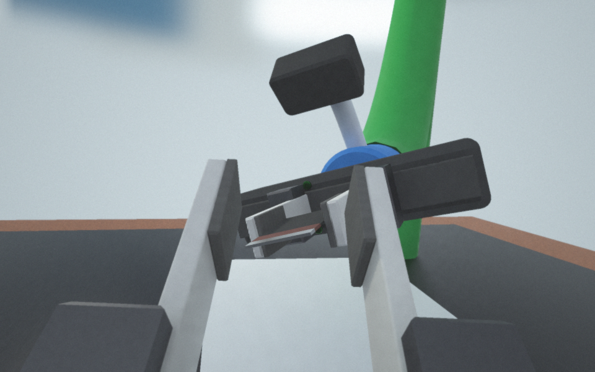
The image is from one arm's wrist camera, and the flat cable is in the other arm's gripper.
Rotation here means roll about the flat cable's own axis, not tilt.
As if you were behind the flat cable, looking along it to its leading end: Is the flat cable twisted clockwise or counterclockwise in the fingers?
clockwise
